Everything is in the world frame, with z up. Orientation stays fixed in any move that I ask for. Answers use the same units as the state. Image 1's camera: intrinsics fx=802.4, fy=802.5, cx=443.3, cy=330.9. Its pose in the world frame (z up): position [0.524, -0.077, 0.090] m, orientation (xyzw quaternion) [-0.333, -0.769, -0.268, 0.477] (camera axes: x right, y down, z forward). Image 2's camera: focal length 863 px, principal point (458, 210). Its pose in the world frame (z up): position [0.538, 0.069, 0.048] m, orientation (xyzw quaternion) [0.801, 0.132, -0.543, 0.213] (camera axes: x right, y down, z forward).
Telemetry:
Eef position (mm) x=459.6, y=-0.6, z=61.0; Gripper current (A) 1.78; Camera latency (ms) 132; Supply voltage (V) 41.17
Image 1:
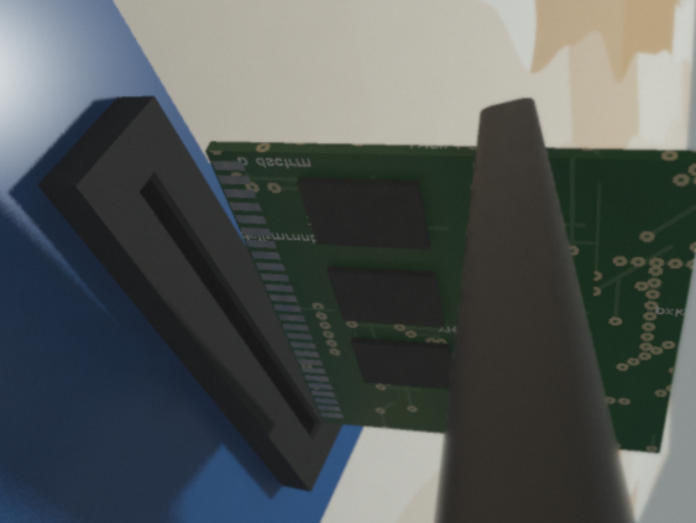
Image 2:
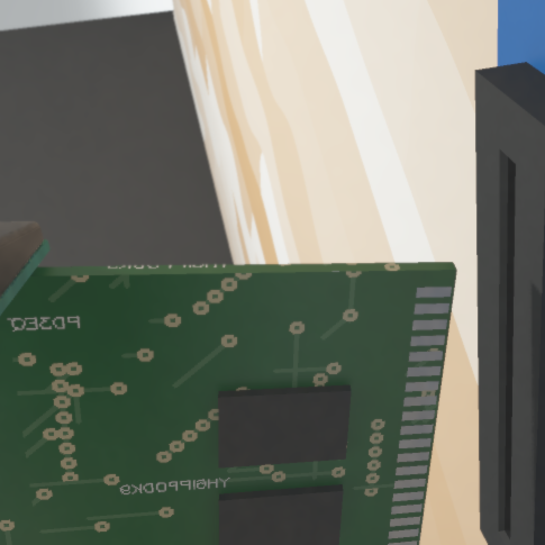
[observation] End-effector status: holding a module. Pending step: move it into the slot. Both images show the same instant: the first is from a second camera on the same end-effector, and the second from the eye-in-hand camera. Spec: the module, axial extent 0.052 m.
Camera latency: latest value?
132 ms
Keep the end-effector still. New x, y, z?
x=459.6, y=-0.6, z=61.0
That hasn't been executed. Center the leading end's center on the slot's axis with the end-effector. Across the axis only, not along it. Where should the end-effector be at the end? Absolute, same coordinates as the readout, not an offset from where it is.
x=457.3, y=7.8, z=61.0
